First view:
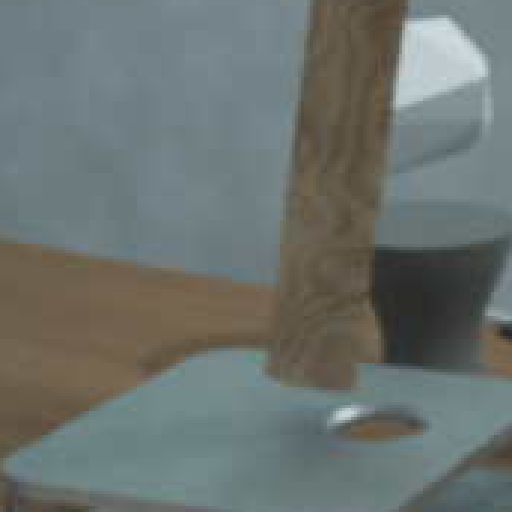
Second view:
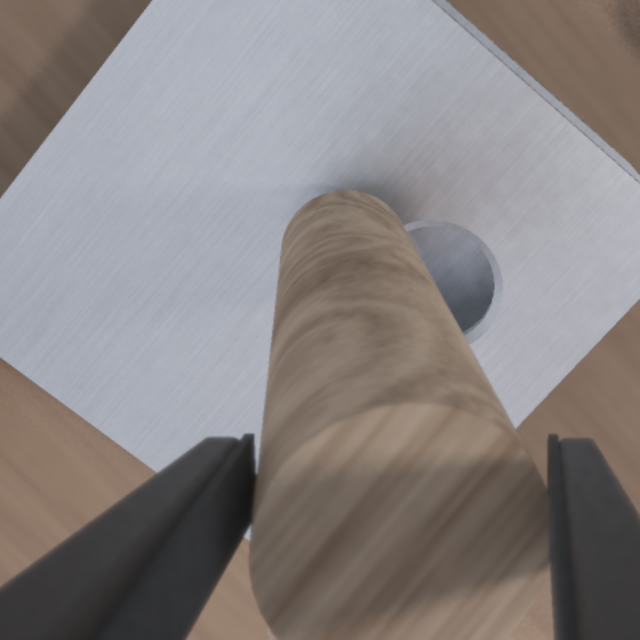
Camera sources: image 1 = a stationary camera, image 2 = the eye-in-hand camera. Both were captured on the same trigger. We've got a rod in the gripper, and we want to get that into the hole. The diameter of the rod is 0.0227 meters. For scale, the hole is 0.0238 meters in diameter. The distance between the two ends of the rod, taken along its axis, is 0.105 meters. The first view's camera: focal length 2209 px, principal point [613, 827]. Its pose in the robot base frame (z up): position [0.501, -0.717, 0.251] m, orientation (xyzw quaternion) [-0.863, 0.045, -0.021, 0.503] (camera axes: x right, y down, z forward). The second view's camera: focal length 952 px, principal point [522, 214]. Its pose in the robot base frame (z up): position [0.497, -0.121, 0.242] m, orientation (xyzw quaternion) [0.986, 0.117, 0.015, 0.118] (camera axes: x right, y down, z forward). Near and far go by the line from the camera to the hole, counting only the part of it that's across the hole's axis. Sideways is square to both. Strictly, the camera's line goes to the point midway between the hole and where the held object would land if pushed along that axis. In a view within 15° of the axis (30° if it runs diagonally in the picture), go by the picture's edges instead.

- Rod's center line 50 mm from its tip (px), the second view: [362, 332]
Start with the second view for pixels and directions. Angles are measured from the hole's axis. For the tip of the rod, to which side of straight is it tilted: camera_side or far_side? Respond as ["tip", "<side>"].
["tip", "far_side"]
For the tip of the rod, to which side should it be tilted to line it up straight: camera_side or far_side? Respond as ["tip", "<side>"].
["tip", "camera_side"]
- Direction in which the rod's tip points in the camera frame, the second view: [-0.22, -0.17, 0.96]
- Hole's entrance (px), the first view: [379, 421]
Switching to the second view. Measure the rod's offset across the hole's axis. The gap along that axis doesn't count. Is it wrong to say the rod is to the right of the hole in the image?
Yes
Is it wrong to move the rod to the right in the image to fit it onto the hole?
No
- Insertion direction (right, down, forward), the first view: [0.01, 0.87, 0.49]
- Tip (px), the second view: [345, 251]
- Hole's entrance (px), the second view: [432, 288]
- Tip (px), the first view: [310, 379]
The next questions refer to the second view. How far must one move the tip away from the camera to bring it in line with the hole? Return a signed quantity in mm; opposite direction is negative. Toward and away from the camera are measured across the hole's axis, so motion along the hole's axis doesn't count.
+2.8
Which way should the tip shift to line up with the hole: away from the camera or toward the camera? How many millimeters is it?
Away, 2.8 mm
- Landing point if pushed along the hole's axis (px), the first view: [313, 416]
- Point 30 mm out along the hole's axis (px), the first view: [371, 303]
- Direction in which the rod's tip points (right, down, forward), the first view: [-0.18, 0.91, 0.37]
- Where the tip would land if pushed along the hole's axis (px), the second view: [354, 238]
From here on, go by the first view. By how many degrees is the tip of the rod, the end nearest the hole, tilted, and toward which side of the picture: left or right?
12° to the left
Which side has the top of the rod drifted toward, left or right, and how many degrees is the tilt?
Right, 12°
